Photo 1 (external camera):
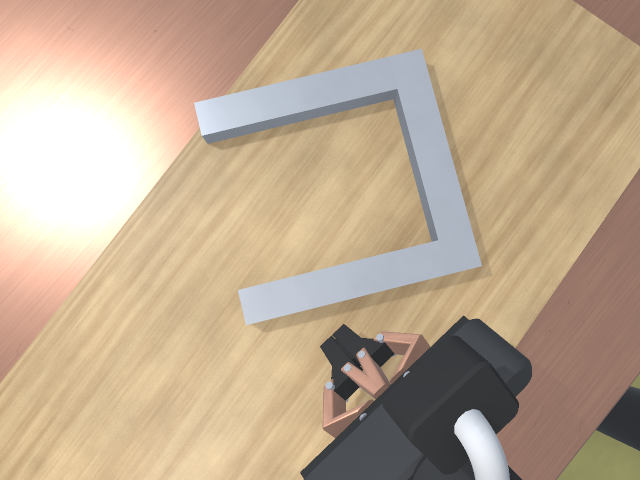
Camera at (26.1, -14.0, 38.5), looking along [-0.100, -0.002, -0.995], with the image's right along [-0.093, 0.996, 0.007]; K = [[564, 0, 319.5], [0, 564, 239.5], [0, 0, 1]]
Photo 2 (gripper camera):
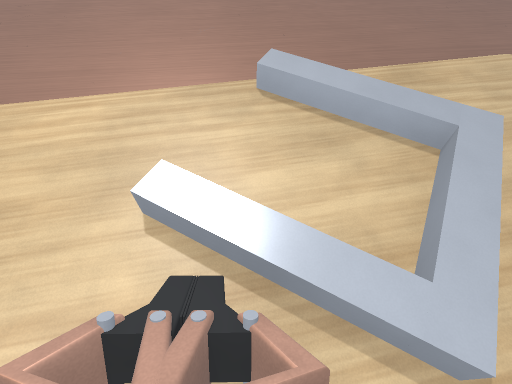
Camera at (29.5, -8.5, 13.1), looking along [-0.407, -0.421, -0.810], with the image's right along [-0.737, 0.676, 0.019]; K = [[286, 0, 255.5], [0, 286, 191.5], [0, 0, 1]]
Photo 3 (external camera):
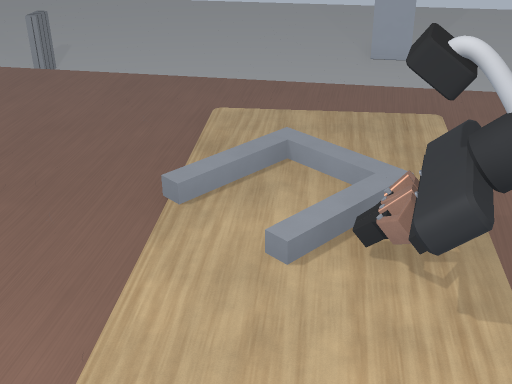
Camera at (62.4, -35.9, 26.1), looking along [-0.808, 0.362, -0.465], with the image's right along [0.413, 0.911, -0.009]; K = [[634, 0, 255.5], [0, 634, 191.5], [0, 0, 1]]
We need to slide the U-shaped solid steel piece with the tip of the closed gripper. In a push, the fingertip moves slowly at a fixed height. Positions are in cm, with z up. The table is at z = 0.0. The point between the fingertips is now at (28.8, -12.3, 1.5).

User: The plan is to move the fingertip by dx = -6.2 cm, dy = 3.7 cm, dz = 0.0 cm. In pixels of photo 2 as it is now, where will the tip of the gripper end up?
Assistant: (367, 261)

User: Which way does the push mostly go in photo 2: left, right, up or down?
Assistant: right

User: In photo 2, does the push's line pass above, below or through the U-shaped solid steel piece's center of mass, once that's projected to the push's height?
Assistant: Below it

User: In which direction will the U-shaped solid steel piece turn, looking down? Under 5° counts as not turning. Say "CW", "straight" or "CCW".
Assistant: CCW
